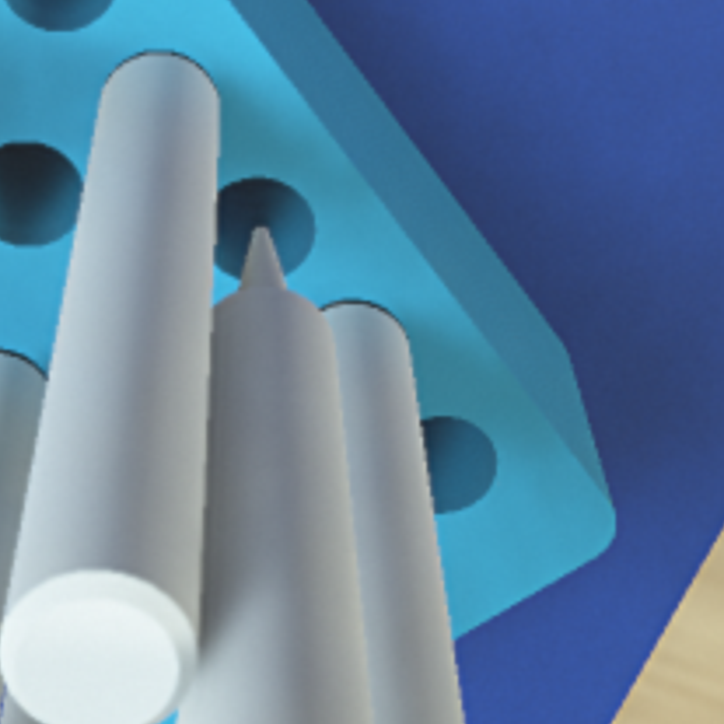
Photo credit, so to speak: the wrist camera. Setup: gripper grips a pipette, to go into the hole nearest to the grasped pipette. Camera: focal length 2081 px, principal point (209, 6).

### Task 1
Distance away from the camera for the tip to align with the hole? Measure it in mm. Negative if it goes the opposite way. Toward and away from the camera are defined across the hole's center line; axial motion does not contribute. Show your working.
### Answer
Tip at (261, 233), hole at (257, 230)
Gap along the axis ≈ 11.2 mm
Pushed straight in, it lands at (260, 179)
Its miss has a component of 50.3 px closer to the camera
Scale that way ≈ 10.11 px/mm
Offset = 50.3 / 10.11 = 5.0 mm
Answer: 5.0
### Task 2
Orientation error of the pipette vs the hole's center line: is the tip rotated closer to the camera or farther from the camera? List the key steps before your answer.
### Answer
If it were straight, the pipette would be seen about 25° from end-on
It's seen about 23° from end-on
Its rear end leans 25 - 23 = 2° closer to the camera, so its tip points farther from the camera
Answer: Farther
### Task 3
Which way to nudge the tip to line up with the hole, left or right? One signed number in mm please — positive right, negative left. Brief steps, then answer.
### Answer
Tip at (261, 233), hole at (257, 230)
Gap along the axis ≈ 11.2 mm
Pushed straight in, it lands at (260, 179)
Its miss has a component of 3.5 px right
Scale that way ≈ 11.07 px/mm
Offset = 3.5 / 11.07 = 0.3 mm
Answer: -0.3
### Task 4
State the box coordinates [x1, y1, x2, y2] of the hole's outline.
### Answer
[199, 177, 315, 282]
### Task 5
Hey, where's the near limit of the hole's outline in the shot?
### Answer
(257, 176)
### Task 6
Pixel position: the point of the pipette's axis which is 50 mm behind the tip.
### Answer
(270, 556)
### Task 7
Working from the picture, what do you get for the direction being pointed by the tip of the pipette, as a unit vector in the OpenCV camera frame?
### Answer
[0.01, -0.30, 0.96]
